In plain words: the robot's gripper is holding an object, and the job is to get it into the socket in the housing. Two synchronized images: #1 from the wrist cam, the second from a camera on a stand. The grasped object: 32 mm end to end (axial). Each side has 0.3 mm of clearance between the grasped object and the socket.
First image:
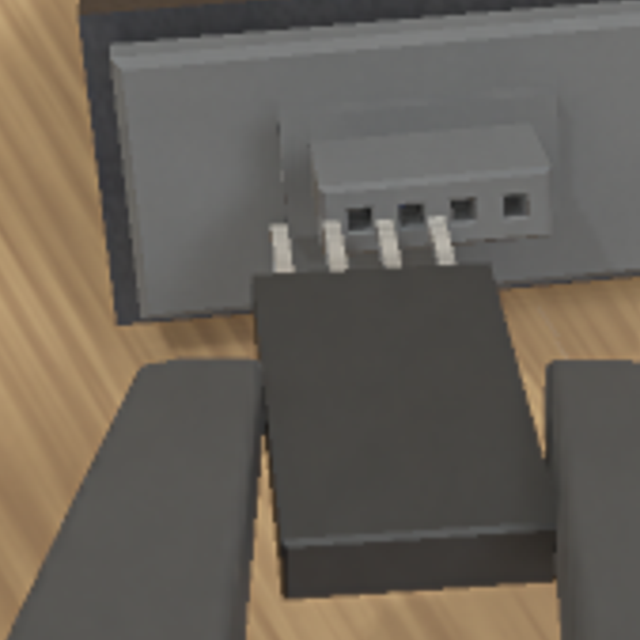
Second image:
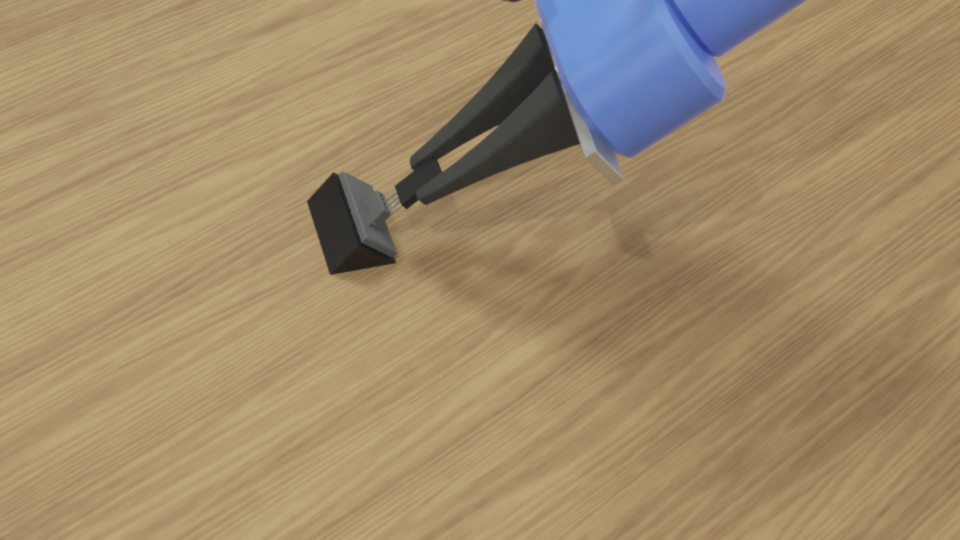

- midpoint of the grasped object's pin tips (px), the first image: [357, 227]
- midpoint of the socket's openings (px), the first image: [437, 214]
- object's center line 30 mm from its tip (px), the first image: [416, 537]
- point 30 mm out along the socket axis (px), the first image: [513, 434]
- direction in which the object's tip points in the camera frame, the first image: [-0.11, -0.60, 0.80]
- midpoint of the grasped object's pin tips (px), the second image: [388, 207]
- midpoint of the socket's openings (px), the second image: [384, 201]
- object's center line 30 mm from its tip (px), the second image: [435, 170]
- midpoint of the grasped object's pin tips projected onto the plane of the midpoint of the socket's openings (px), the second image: [386, 209]
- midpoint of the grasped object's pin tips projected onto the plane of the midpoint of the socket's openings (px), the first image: [355, 218]
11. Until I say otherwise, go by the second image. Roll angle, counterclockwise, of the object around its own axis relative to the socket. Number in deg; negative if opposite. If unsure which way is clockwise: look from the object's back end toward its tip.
-3
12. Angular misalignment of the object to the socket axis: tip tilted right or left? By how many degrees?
left, 8 deg
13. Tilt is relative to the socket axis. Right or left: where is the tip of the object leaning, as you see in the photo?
left
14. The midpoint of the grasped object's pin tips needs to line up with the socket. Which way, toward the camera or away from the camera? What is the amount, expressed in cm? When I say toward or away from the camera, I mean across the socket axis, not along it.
away, 0.5 cm
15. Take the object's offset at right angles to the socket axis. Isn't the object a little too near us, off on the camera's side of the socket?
Yes
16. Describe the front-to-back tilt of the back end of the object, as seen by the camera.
Leaning away from the camera
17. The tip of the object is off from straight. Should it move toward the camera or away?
away
